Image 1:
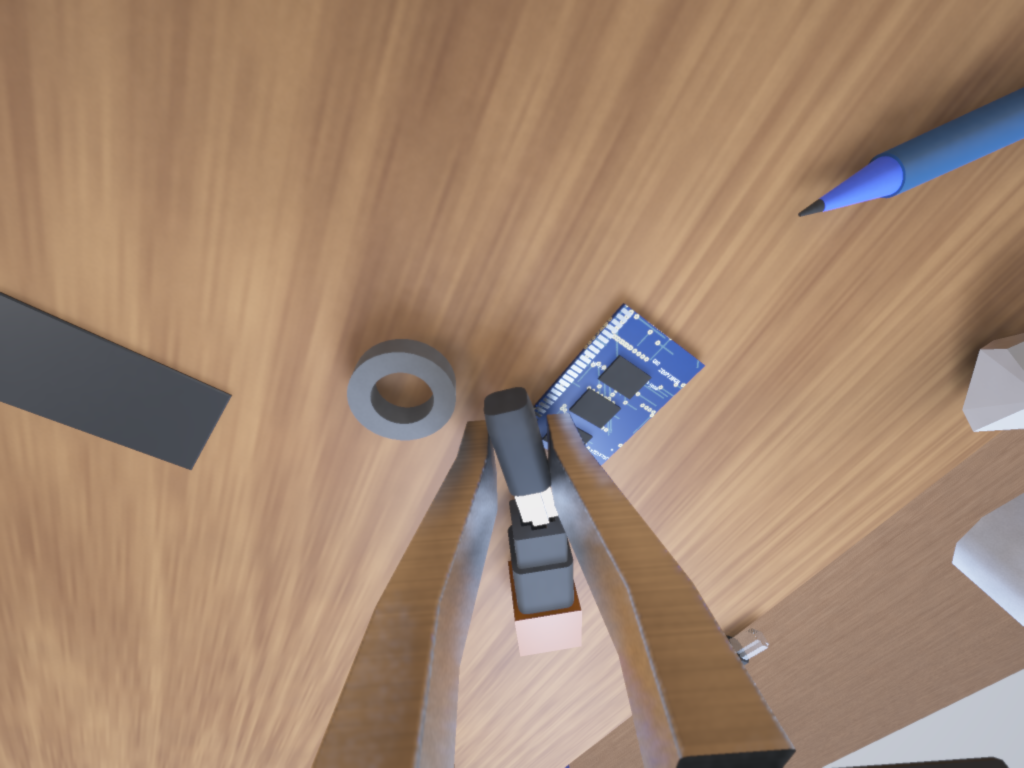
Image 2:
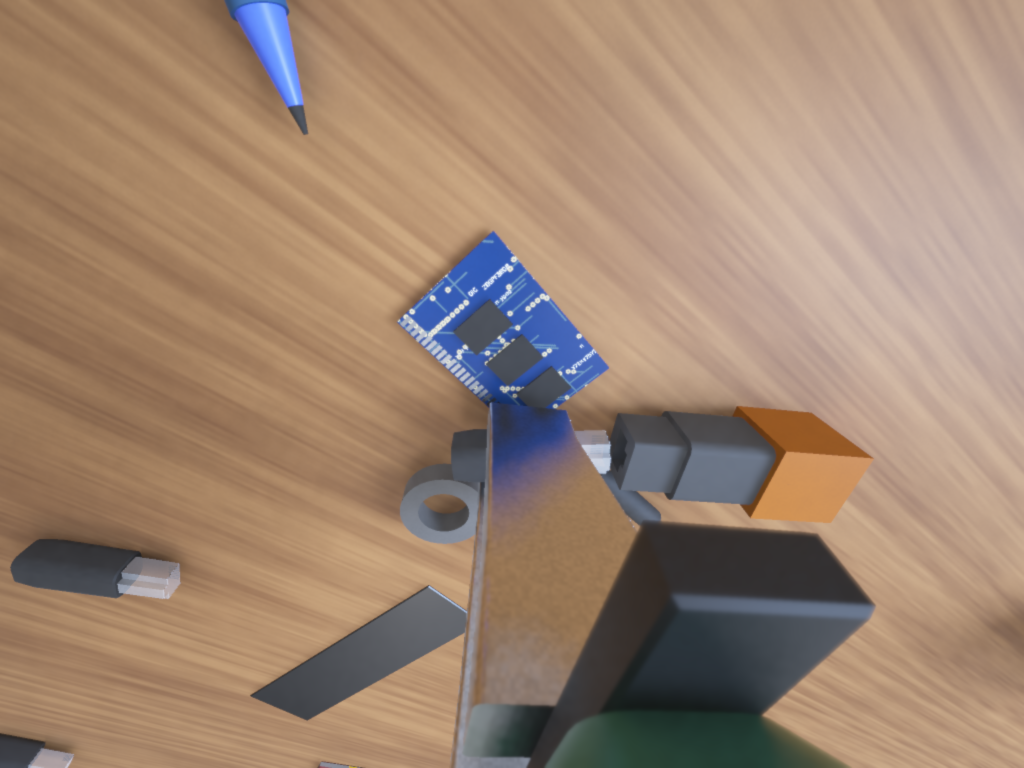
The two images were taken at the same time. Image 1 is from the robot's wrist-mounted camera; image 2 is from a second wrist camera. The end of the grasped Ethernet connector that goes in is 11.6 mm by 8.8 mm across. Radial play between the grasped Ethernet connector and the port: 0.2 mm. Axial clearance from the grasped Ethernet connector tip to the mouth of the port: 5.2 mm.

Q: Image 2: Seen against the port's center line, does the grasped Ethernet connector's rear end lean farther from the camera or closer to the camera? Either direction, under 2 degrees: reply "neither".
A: Farther

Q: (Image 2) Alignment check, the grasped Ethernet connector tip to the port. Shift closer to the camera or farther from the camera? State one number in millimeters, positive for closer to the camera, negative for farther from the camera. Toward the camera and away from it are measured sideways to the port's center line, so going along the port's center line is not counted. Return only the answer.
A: -2.8

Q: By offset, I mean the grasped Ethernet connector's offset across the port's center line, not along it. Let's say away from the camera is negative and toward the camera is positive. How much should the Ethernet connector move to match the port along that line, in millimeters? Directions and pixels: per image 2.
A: -2.8 mm

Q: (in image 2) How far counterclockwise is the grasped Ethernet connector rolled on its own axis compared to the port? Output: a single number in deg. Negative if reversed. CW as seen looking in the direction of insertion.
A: -4.3

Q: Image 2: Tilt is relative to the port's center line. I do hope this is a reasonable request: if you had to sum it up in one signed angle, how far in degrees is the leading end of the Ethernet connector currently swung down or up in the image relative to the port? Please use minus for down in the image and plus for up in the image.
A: +5.8°

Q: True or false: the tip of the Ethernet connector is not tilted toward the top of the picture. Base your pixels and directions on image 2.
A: False
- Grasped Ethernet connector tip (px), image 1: (540, 511)
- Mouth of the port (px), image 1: (536, 515)
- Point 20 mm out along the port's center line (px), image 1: (533, 474)
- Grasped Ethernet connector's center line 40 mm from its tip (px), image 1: (510, 418)
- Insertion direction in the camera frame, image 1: [0.09, 0.84, 0.53]
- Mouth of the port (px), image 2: (619, 450)
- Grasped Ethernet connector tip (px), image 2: (606, 451)
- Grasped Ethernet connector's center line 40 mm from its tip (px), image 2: (475, 455)
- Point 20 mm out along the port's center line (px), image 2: (556, 445)
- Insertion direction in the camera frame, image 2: [0.99, 0.09, 0.10]
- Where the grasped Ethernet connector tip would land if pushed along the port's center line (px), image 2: (622, 453)
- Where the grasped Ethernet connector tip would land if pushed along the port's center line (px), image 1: (540, 521)

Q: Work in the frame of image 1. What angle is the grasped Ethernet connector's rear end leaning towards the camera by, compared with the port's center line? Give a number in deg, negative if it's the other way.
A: -1.4

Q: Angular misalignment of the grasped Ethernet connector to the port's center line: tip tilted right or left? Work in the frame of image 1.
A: Right

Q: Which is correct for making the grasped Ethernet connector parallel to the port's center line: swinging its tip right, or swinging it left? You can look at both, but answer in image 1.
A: Left
